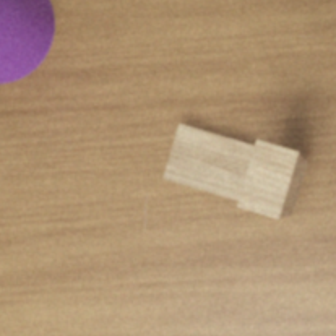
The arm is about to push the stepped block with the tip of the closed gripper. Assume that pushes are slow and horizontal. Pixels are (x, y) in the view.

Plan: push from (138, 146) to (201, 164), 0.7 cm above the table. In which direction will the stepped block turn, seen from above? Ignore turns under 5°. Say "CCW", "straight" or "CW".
straight

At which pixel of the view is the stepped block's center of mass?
(258, 176)

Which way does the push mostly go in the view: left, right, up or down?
right
